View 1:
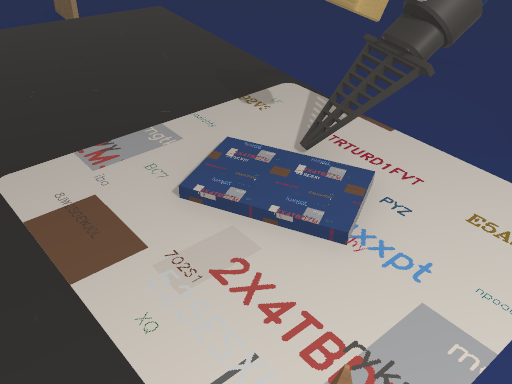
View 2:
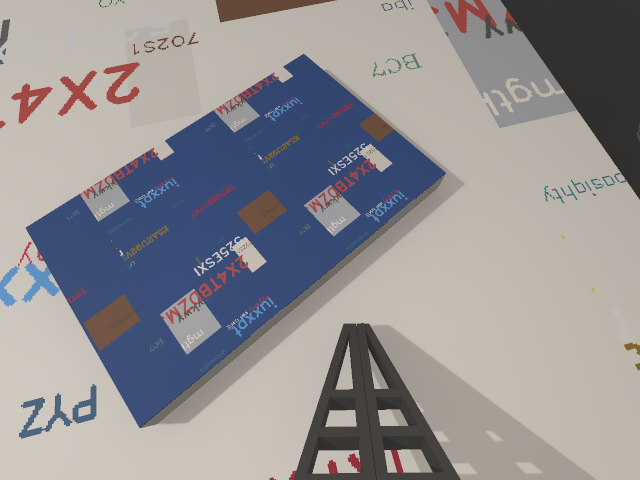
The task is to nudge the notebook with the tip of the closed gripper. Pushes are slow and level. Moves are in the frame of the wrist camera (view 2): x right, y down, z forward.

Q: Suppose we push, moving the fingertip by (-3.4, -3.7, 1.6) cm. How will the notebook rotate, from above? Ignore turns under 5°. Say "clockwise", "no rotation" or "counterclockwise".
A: no rotation
